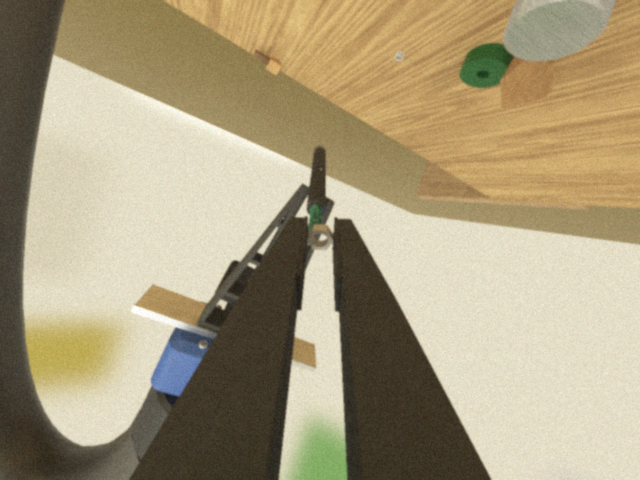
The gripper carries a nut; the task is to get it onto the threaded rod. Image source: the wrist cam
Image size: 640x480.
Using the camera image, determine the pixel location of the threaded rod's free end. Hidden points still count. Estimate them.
(314, 228)

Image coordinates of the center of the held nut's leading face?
(320, 234)

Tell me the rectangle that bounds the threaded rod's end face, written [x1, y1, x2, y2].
[308, 222, 321, 233]

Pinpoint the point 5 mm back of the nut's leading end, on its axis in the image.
(319, 240)

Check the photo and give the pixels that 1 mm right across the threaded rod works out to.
2.3

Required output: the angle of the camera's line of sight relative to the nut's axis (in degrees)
33°

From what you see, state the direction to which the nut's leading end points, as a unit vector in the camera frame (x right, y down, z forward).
[0.07, -0.55, 0.83]

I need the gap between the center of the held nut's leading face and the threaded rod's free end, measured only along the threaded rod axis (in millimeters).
5.3 mm

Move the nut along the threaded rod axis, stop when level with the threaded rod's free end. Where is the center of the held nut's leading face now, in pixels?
(320, 227)

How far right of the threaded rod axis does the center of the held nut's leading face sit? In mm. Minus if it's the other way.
2.7

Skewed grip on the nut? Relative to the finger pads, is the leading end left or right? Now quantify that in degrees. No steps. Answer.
right, 3°

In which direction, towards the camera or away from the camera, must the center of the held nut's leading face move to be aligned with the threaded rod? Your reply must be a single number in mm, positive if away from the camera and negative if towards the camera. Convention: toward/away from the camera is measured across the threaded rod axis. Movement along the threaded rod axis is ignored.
0.5

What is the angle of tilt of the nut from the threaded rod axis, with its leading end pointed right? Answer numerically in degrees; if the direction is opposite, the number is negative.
3
